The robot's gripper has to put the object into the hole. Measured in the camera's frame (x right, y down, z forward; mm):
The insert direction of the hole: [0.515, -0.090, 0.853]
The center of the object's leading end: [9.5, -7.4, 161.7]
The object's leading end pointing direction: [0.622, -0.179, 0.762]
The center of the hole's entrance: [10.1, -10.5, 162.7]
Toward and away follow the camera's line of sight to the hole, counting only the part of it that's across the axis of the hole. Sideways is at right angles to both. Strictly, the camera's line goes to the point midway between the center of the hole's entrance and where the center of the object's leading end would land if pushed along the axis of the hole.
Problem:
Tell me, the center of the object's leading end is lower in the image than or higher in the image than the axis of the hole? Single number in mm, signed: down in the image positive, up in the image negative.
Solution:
3.0

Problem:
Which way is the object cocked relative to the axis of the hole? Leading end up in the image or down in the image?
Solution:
Up

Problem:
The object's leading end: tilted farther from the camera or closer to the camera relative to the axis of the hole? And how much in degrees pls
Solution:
Closer, 8.3°
